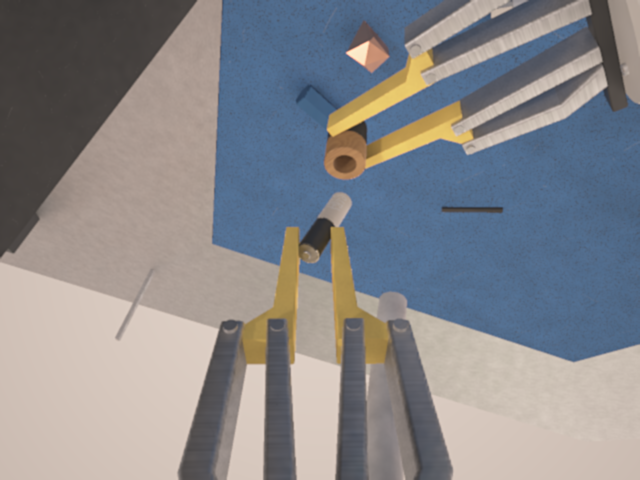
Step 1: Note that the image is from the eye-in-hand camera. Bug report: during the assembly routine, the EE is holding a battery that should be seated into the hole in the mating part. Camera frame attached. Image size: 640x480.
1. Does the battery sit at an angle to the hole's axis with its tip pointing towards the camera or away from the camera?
away
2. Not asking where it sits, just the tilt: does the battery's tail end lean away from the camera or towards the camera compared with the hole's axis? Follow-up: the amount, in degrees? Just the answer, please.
towards, 13°
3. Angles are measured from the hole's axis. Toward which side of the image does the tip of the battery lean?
Right
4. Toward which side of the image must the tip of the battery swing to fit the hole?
Left
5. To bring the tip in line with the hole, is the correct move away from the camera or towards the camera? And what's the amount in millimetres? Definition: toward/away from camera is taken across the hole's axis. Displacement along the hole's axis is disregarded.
towards, 2 mm
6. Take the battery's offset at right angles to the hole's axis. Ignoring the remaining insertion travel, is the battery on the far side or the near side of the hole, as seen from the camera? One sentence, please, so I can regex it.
It is on the far side.
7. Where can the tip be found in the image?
(341, 201)
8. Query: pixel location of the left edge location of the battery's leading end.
(332, 198)
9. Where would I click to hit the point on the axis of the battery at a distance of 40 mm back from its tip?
(310, 248)
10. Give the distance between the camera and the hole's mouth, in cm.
21.6 cm
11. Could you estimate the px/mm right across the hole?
1.9
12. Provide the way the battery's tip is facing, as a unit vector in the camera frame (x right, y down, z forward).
[0.37, -0.57, 0.73]
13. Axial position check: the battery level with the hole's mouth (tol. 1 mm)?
no
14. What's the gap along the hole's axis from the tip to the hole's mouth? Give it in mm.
25 mm
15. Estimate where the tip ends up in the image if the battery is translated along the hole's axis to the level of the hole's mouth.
(344, 167)
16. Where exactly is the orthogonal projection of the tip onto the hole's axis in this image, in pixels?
(341, 198)
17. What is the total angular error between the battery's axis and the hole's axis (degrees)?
21°
